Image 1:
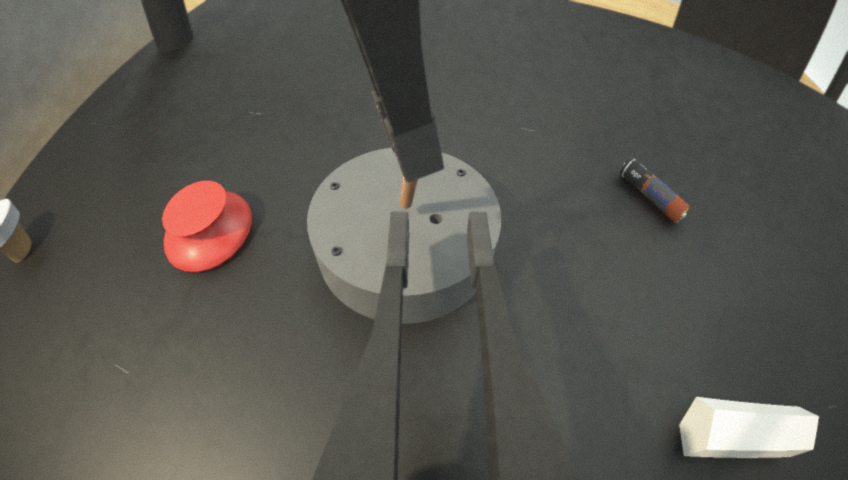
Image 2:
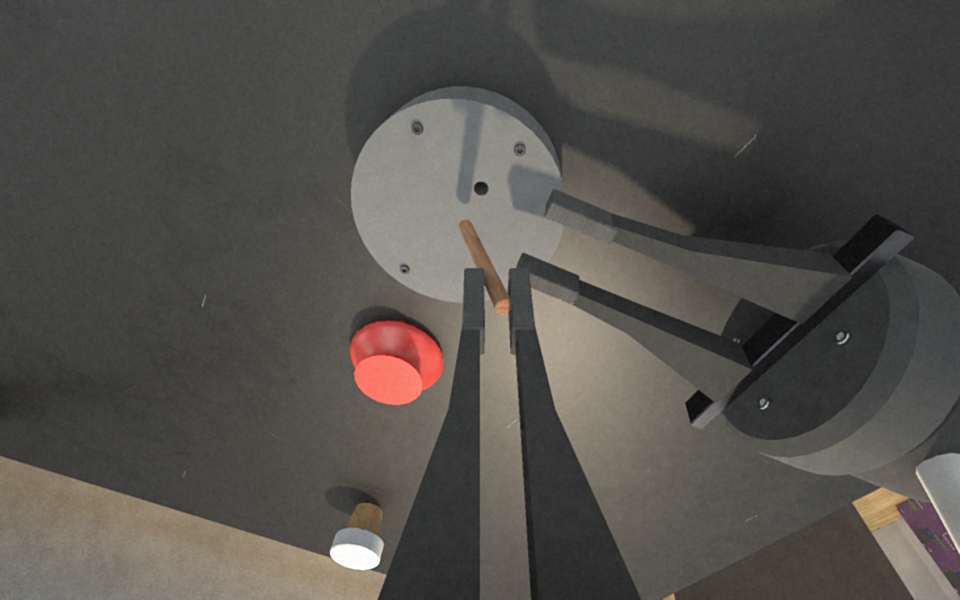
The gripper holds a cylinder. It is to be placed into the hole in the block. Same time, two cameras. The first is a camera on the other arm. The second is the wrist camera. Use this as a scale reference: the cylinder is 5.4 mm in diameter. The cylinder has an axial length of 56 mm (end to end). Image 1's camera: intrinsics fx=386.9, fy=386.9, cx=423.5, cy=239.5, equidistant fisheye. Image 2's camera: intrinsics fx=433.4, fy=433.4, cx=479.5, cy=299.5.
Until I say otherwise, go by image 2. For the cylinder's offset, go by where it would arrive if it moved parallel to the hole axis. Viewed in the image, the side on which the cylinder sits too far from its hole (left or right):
Left

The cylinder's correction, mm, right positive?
2 mm

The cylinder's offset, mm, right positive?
-2 mm

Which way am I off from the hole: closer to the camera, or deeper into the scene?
Deeper into the scene.

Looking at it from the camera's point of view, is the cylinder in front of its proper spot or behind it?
behind

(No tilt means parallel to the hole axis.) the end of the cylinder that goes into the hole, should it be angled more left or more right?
right

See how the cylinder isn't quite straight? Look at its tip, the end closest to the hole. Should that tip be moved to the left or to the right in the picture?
Right

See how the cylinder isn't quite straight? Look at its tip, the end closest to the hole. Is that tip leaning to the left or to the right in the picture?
Left
